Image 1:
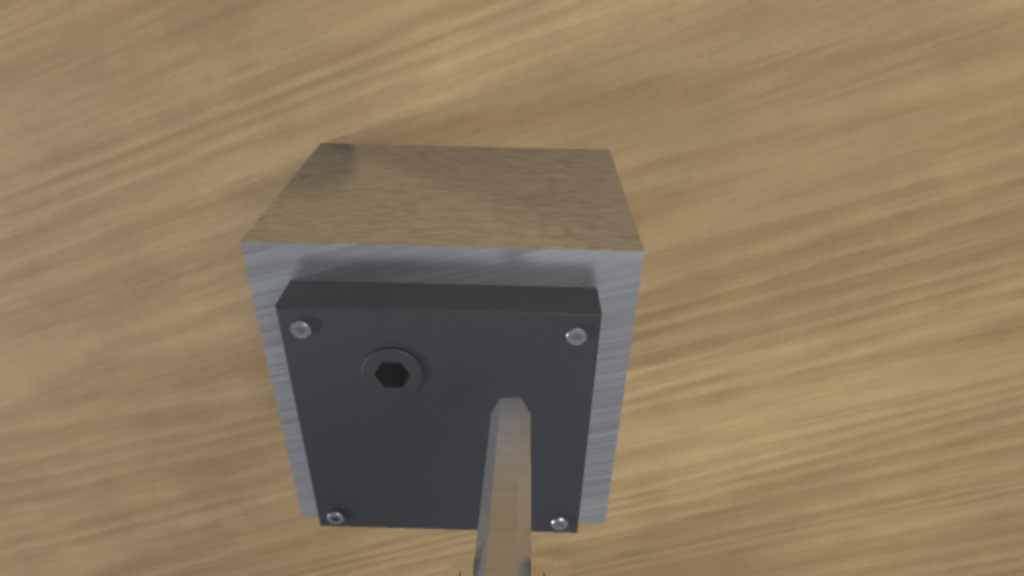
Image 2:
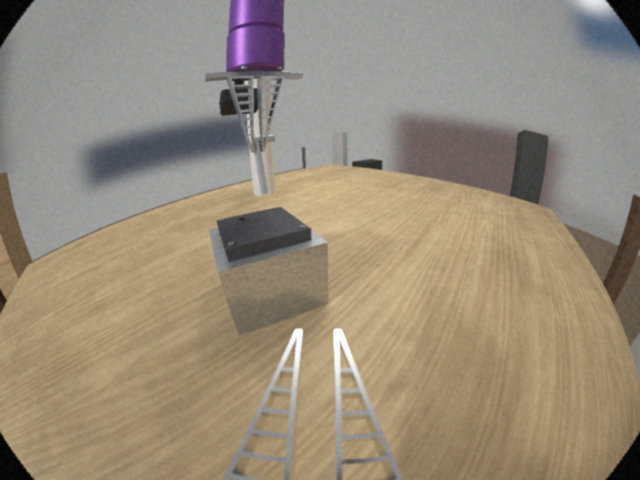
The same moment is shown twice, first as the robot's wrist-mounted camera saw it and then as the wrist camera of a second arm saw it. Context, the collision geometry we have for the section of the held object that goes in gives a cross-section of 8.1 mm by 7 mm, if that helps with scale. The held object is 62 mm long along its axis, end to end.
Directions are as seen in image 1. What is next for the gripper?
Swing the held object's rear end 3.0 deg to the right and 14.3 deg further from the camera, pivoting on its tip. Turn it 2.2 deg clockwise, as seen from its rear end. Move the held object 0.0273 m to the left and 0.0108 m further from the camera. Then slide it straight in.
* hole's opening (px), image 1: (392, 375)
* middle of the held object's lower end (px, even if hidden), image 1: (510, 412)
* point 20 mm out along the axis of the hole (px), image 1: (376, 434)
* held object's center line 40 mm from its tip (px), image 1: (504, 537)
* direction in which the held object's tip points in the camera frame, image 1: [0.03, -0.29, 0.96]
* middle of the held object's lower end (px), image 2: (265, 193)
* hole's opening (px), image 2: (242, 218)
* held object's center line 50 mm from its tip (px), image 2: (257, 147)
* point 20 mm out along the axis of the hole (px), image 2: (239, 199)
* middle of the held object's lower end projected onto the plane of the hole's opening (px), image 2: (266, 211)
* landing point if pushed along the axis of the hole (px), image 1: (512, 355)

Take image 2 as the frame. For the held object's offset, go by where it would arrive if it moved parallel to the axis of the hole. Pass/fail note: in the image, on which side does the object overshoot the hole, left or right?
Right
